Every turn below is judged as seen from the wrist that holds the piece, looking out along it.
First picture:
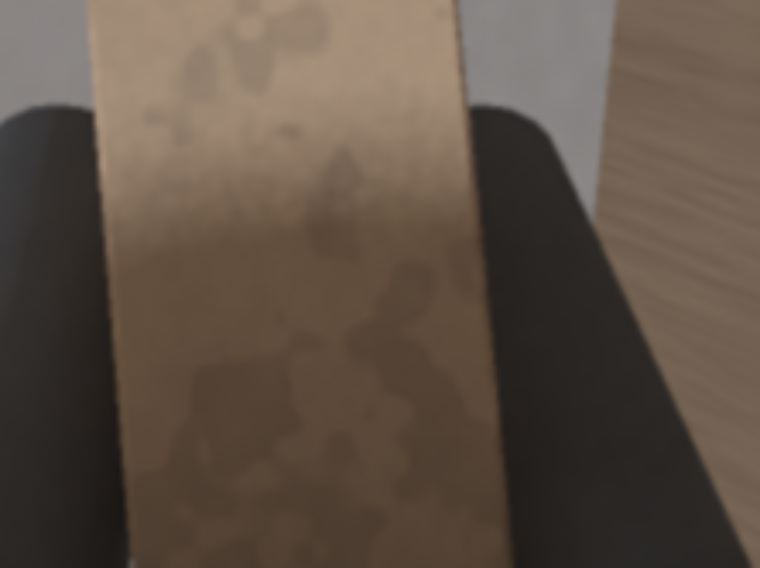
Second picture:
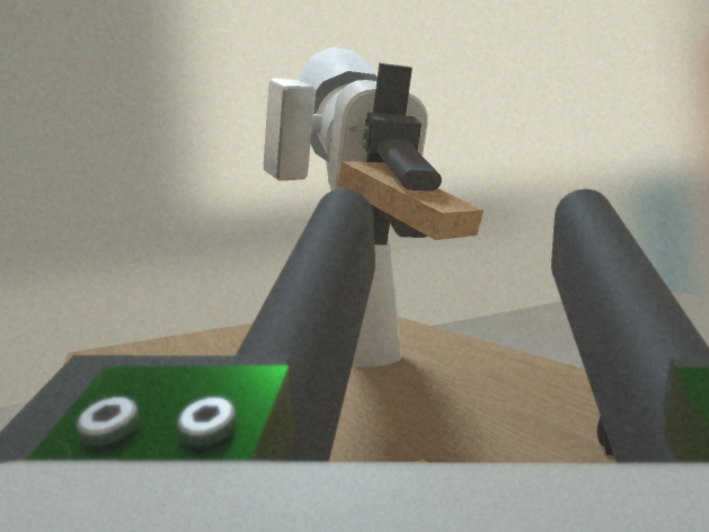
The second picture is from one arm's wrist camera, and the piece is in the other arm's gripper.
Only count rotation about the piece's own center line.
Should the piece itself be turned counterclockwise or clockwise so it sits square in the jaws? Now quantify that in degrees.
5° clockwise

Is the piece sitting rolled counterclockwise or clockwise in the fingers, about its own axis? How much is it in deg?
5° counterclockwise
